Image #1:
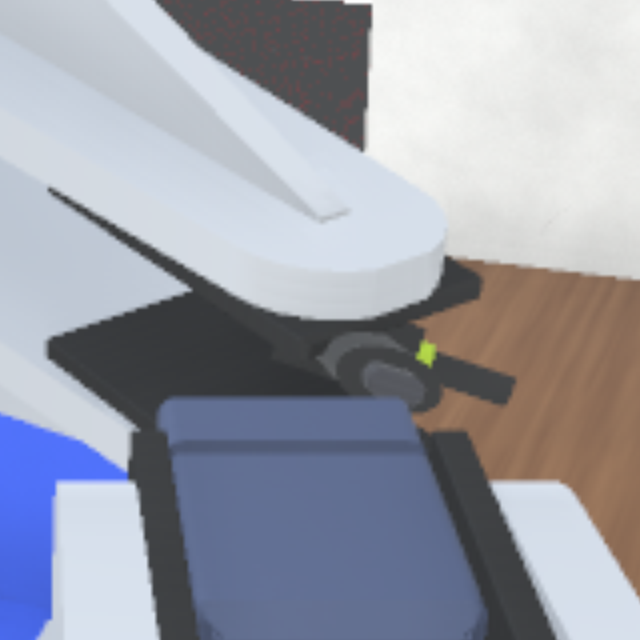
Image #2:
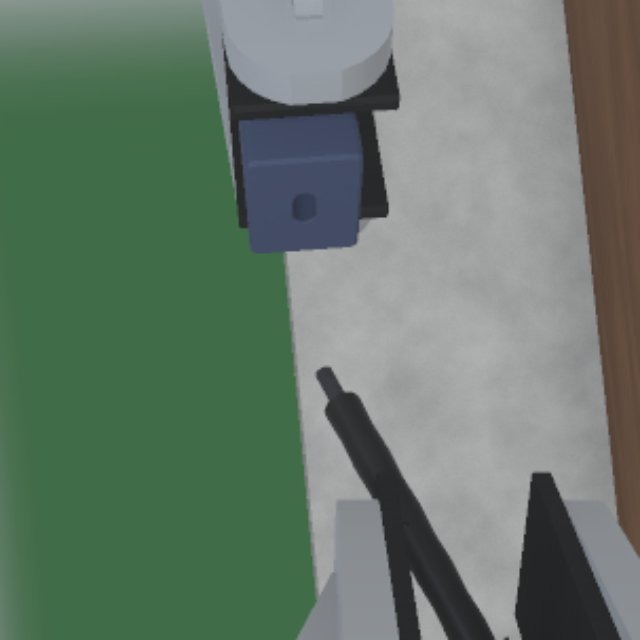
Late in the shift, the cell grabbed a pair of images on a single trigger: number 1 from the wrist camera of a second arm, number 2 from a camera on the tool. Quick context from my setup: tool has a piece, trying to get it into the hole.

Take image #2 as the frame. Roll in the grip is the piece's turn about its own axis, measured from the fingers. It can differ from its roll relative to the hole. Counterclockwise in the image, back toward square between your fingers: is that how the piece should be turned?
No
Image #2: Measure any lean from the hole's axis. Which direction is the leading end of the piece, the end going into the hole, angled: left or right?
left
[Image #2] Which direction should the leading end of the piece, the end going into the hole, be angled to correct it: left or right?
right
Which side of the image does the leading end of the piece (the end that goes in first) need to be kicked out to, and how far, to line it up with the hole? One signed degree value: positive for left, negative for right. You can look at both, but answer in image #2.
-20°
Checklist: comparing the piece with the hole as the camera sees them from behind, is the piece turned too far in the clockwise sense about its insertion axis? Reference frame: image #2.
No
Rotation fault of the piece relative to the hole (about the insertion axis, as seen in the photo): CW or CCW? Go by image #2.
CCW
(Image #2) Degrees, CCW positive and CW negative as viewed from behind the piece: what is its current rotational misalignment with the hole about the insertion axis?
17°
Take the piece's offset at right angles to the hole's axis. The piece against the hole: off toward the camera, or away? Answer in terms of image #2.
away
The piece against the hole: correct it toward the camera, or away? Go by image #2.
toward the camera
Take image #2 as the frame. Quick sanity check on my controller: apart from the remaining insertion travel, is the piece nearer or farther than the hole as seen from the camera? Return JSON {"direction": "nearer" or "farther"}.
{"direction": "farther"}
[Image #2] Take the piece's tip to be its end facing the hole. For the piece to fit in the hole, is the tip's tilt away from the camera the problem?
No
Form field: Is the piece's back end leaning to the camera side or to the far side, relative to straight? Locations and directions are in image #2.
The back end leans 7° to the far side.
